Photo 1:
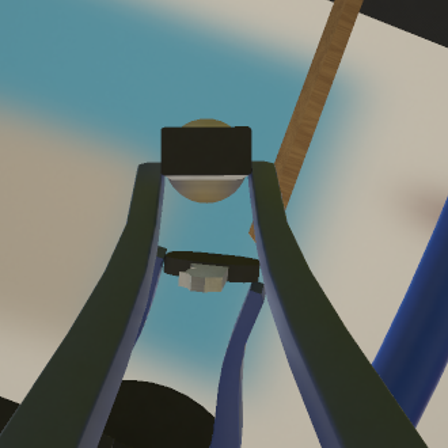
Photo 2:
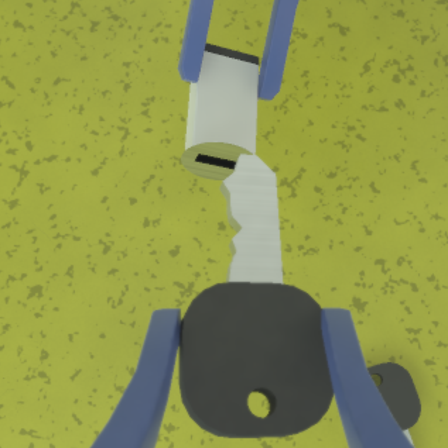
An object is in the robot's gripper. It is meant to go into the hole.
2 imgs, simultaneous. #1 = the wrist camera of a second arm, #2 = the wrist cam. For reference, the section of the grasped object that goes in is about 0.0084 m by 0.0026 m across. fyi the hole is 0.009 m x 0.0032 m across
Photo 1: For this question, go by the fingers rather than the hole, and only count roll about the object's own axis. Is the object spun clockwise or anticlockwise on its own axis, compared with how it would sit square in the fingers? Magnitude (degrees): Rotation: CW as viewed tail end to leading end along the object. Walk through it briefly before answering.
Across its leading end, its midline runs from (190, 283) to (204, 285)
Square in the fingers, that would run from (191, 281) to (204, 286)
So it's rolled about 14° clockwise
Answer: 14° clockwise

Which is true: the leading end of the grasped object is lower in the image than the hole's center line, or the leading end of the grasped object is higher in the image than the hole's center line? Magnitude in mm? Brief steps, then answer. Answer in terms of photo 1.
Leading end at (197, 284), hole at (206, 160)
Gap along the axis ≈ 11.4 mm
Pushed straight in, it lands at (196, 292)
Its miss has a component of 132.4 px toward the bottom of the picture
Scale that way ≈ 6.04 px/mm
Offset = 132.4 / 6.04 = 21.9 mm
Answer: 21.9 mm lower

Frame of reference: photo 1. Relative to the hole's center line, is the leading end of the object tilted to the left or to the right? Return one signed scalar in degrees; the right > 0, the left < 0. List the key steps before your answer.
Leading end at (197, 284)
30 mm back along its center line: (212, 266)
If it were straight, that would be at (199, 267)
The difference has a component of 12.5 px to the right
At about 4.43 px/mm, that's 12.5 / 4.43 = 2.8 mm
Its tail end leans asin(2.8 / 30) = 5° that way, so its leading end points to the left
Answer: -5

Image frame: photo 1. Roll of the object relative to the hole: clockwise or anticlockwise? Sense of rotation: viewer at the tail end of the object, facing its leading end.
anticlockwise
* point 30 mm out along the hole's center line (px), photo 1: (206, 168)
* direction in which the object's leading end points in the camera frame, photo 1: [-0.08, -0.13, -0.99]
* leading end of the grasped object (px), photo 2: (246, 158)
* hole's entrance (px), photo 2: (219, 162)
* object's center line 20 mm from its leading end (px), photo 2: (252, 280)
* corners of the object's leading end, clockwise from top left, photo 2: (240, 154), (256, 155), (252, 163), (236, 161)
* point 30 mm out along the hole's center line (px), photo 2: (209, 313)
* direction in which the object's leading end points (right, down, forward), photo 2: [-0.05, -0.94, 0.34]
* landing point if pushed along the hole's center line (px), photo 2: (249, 97)

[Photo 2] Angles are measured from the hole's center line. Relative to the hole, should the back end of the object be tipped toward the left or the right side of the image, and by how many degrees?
Toward the left side, 5 degrees

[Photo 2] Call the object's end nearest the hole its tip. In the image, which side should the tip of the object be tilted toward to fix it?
Right

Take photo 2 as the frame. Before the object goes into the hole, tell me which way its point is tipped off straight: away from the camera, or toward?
Toward

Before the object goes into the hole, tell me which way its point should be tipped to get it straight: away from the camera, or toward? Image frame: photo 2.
Away
